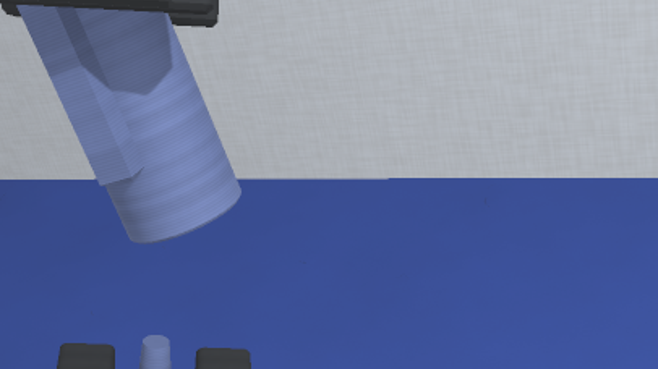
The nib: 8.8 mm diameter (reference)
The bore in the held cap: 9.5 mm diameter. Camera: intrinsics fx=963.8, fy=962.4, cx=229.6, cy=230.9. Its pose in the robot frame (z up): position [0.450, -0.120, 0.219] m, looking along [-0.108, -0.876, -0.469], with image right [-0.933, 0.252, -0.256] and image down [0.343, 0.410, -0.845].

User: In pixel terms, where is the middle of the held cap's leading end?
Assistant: [186, 216]

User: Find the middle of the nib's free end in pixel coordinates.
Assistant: [156, 341]

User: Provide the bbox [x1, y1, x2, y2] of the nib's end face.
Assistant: [142, 334, 169, 348]

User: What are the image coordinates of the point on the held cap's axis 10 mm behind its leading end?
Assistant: [144, 120]

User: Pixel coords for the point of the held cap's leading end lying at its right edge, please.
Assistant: [242, 193]

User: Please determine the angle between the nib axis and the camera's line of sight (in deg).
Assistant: 59

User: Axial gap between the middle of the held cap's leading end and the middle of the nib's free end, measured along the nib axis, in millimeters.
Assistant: 12.4 mm

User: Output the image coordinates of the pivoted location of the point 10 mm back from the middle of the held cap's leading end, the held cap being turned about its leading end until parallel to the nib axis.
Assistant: [191, 115]

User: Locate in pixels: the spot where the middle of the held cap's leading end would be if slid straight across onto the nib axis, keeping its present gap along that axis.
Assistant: [161, 226]

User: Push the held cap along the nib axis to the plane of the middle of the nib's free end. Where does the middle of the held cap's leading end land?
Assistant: [180, 328]

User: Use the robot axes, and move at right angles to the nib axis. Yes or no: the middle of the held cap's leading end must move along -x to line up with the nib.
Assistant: No

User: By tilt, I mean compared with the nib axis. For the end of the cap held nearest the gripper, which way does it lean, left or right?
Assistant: left

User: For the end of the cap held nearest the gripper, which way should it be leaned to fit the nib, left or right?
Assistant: right

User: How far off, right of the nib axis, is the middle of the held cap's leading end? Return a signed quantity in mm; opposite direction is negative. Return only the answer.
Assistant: +2.3

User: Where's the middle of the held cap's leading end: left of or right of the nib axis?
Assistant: Right

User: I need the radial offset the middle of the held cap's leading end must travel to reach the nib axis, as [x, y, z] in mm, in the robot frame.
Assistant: [2.7, 2.2, 1.0]

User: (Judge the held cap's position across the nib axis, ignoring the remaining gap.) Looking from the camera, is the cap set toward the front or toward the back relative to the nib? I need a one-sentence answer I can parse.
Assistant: It is set toward the back.

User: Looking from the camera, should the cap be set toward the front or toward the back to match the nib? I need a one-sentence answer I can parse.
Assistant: It should be set toward the front.

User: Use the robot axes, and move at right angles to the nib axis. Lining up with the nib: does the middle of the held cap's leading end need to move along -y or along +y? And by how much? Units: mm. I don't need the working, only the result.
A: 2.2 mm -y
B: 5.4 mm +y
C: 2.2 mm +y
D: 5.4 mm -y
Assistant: C

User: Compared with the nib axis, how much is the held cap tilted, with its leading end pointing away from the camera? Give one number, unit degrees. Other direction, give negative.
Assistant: -6

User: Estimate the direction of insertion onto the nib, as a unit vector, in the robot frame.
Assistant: [0.33, 0.00, -0.94]

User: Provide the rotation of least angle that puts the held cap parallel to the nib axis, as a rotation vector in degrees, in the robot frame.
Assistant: [-11, -24, -4]
